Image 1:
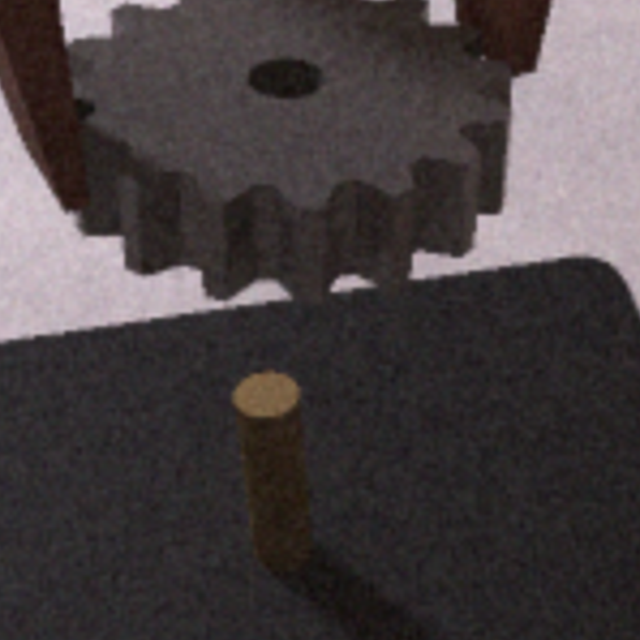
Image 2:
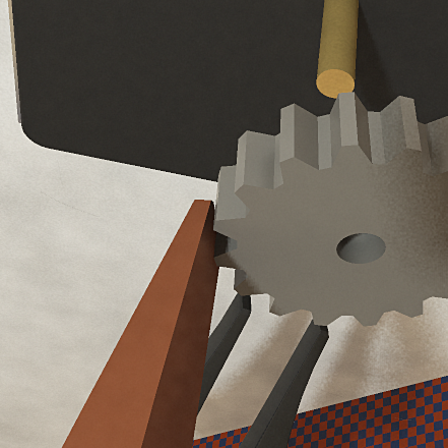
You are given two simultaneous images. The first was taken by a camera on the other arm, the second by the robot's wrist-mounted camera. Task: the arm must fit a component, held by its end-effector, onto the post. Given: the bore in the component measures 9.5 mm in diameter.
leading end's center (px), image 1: (287, 171)
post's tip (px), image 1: (266, 394)
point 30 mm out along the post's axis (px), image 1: (247, 224)
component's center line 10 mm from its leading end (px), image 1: (286, 102)
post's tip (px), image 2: (335, 83)
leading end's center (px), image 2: (357, 197)
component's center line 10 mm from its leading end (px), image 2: (360, 235)
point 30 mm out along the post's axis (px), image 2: (328, 179)
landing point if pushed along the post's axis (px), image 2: (362, 82)
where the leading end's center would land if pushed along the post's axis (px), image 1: (305, 375)
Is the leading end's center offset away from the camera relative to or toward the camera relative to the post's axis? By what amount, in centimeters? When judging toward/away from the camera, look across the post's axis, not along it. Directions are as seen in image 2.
toward, 0.1 cm
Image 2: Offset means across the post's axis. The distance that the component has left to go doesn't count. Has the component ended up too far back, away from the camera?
No
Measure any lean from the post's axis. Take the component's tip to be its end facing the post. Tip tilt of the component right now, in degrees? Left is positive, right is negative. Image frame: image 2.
+5°
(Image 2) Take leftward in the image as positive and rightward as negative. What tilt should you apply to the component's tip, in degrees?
-5°
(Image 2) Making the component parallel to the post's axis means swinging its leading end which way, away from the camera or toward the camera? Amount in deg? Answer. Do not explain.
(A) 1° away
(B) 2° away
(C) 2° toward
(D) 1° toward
C
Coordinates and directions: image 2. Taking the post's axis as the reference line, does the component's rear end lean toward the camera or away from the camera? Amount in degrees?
toward, 2°
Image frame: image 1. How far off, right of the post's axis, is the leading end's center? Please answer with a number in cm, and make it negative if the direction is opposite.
0.6
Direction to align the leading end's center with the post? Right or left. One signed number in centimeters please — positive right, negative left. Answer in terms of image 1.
-0.6
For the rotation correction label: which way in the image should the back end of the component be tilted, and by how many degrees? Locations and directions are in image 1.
Left, 4°
